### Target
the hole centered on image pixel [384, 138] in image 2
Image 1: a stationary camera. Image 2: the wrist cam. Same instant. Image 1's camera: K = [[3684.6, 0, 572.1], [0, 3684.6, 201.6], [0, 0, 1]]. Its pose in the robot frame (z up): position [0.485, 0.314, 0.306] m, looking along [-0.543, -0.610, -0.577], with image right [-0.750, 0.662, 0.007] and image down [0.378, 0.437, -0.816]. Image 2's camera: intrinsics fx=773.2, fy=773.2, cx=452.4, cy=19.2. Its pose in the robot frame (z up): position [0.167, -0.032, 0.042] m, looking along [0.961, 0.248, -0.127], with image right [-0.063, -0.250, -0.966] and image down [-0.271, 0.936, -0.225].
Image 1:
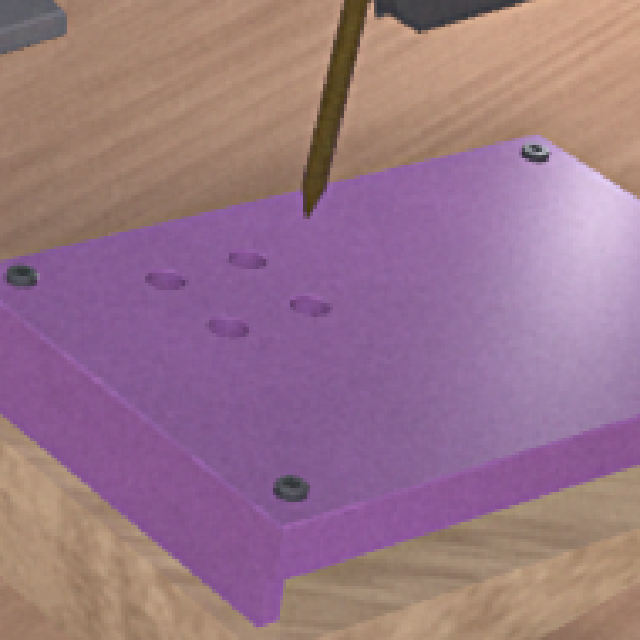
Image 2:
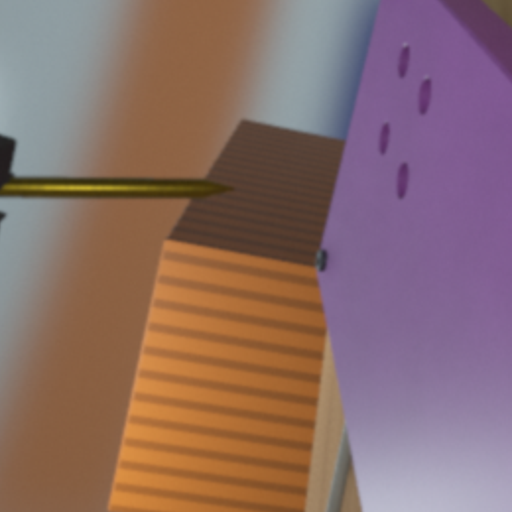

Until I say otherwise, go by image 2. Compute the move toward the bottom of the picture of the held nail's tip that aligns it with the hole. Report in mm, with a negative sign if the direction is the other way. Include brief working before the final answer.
Leading end at [234, 188], hole at [384, 138]
Gap along the axis ≈ 20.7 mm
Pushed straight in, it lands at [368, 199]
Its miss has a component of 63.2 px toward the bottom of the picture
Scale that way ≈ 6.51 px/mm
Offset = 63.2 / 6.51 = 9.7 mm
Answer: -9.7
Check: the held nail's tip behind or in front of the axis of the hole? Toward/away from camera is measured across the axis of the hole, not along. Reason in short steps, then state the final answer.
Image 2: leading end at [234, 188], hole at [384, 138]
Image 1: leading end at [306, 218], hole at [228, 326]
Let g be the gap along the axis, d the offset away from image 2's camera, and s the offset downward in image 2
s ≈ 9.7 mm
In image 2 it looks 21.2 mm out along the axis: 0.96 g + 0.27 d - 0.01 s = 21.2
In image 1 it looks 14.0 mm out along the axis: 0.87 g - 0.45 d - 0.17 s = 14.0
Solving: g = 20.7 mm, d = 5.3 mm
Answer: behind
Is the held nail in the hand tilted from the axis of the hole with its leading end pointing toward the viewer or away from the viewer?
toward
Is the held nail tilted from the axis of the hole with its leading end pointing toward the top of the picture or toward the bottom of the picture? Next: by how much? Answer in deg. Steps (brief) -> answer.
Leading end at [234, 188]
20 mm back along its center line: [88, 187]
If it were straight, that would be at [89, 176]
The difference has a component of 11.3 px toward the bottom of the picture
At about 7.33 px/mm, that's 11.3 / 7.33 = 1.5 mm
Its rear end leans asin(1.5 / 20) = 4° that way, so its leading end points toward the top of the picture
Answer: 4 degrees up
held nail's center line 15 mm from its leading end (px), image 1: [331, 110]
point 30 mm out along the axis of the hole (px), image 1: [261, 108]
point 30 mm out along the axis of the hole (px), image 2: [181, 115]
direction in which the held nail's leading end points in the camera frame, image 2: [0.95, 0.08, 0.31]
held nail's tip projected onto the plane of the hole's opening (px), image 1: [281, 369]
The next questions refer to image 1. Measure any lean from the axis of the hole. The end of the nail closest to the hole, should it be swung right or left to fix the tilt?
It should be swung right.
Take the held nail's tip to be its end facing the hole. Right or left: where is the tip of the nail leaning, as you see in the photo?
left
